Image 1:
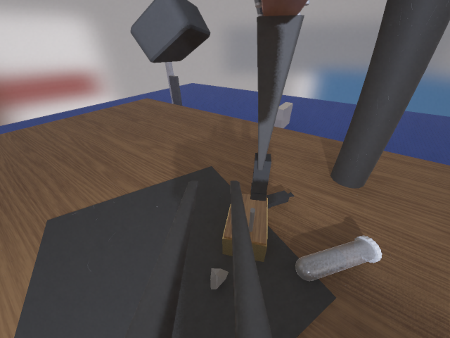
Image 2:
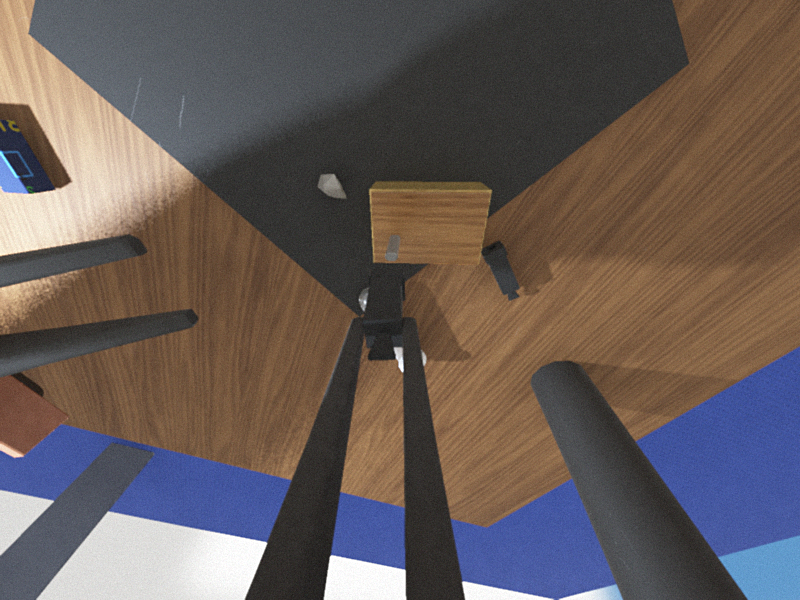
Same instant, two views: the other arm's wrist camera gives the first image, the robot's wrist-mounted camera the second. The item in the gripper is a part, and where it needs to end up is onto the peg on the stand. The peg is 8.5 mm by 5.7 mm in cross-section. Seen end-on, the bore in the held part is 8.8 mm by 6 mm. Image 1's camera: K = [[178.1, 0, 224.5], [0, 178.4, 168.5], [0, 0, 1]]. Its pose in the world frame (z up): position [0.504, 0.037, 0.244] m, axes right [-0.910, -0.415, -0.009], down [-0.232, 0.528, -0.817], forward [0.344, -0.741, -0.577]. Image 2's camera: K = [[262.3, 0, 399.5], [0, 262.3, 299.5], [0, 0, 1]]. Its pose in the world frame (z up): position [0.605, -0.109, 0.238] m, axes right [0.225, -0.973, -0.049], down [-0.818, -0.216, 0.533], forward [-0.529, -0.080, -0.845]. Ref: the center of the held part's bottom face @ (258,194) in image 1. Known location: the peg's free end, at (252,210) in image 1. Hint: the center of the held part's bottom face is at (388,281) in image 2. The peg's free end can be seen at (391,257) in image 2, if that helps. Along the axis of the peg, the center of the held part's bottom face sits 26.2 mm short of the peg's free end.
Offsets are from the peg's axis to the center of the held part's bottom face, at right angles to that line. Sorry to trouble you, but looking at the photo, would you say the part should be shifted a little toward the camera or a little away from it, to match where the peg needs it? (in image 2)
toward
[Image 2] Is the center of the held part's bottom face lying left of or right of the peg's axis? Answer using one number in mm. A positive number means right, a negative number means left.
0.7
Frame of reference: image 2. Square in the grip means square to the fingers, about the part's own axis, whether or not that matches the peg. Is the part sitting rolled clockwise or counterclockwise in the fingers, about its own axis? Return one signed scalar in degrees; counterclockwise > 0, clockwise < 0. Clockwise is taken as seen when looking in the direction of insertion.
2
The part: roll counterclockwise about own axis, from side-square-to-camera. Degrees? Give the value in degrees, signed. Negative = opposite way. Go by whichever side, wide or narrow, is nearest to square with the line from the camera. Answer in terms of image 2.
8
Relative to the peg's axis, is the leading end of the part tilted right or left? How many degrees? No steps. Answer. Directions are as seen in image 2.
left, 3°
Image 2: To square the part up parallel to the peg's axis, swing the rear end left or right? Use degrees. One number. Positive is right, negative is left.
-3
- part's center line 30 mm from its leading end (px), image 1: (261,172)
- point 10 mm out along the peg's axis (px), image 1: (253,204)
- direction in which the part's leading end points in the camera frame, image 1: [0.00, 0.84, 0.54]
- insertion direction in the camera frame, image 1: [0.01, 0.82, 0.58]
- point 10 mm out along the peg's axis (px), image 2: (390,263)
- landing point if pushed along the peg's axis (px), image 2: (391,262)
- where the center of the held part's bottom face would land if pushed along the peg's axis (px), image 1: (255,210)
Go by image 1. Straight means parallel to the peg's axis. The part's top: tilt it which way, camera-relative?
Toward the camera.
